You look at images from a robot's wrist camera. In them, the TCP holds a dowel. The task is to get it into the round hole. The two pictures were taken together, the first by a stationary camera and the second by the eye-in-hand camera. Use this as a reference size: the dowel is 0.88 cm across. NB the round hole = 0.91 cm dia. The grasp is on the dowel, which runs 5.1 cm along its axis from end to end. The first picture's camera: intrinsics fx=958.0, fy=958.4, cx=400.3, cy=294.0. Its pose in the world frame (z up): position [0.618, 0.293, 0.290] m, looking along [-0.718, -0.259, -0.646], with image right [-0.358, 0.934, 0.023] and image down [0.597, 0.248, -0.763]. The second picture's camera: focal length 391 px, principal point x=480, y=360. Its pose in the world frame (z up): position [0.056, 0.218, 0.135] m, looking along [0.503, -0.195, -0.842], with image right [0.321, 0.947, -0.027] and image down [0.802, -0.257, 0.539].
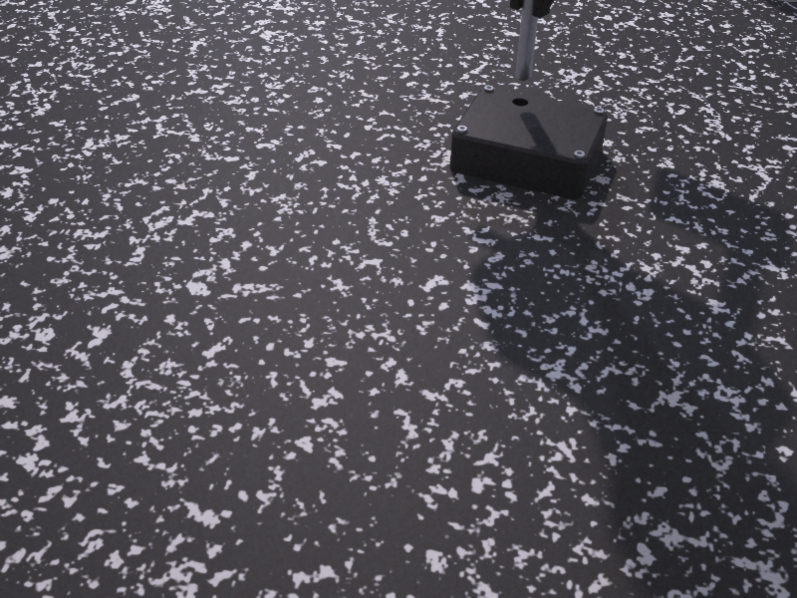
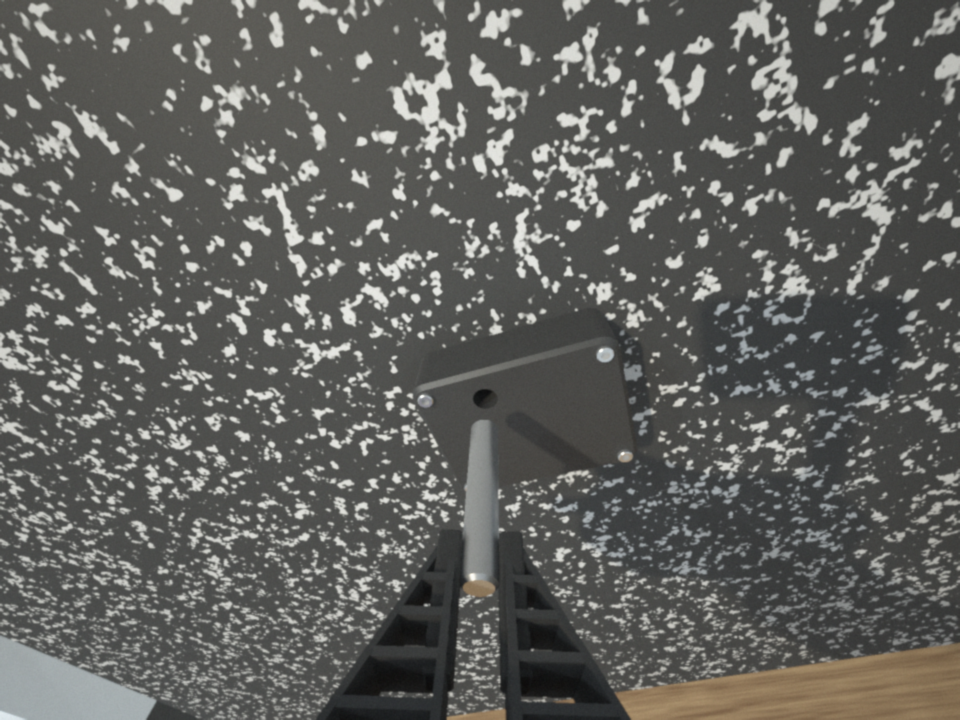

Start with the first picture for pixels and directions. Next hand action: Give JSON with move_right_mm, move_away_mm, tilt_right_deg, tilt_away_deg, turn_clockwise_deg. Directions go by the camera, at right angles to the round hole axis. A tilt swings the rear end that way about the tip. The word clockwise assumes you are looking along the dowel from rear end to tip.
{"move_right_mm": 0.0, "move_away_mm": 0.1, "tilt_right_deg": 0, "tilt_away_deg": 0, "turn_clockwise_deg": 0}
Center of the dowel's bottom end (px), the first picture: x=523, y=77
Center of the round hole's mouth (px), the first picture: x=520, y=102
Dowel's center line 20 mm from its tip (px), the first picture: x=526, y=44
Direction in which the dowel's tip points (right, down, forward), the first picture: [-0.02, 0.77, 0.64]
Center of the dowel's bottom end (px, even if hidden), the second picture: x=484, y=428
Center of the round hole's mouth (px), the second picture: x=485, y=398
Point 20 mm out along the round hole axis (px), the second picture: x=484, y=438
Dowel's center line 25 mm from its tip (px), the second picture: x=482, y=490
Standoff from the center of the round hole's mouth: 15.3 mm
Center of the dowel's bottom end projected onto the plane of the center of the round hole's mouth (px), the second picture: x=485, y=399
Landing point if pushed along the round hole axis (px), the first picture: x=520, y=102
